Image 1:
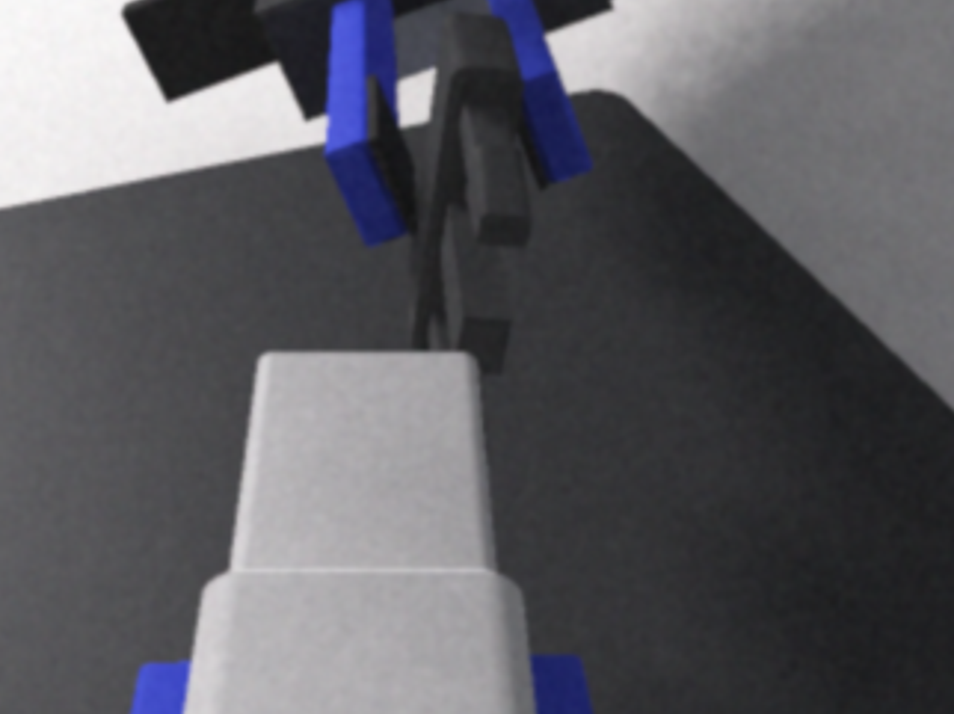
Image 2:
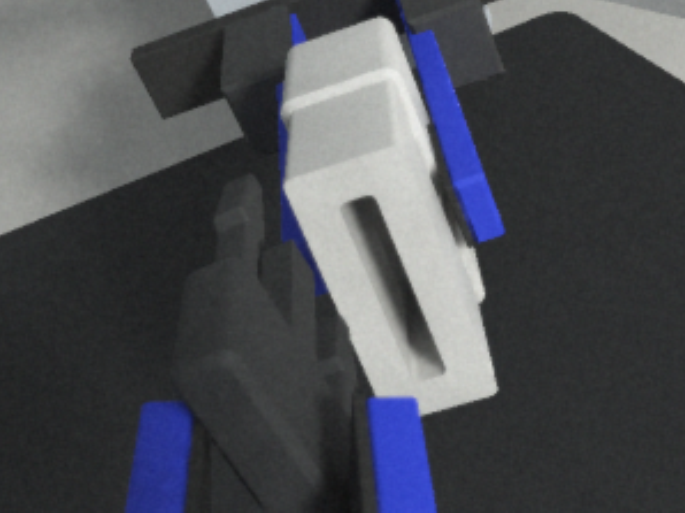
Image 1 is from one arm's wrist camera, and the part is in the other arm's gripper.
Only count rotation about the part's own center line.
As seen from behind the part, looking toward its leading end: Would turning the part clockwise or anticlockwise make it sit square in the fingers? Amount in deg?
clockwise, 28 degrees
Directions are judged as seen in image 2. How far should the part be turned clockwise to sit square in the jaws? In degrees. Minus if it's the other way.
28
